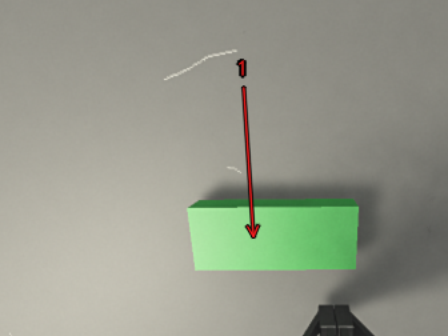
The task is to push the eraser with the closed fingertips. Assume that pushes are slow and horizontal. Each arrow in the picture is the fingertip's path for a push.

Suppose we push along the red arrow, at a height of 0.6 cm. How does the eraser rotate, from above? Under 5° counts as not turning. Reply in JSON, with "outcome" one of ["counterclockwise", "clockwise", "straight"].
{"outcome": "counterclockwise"}
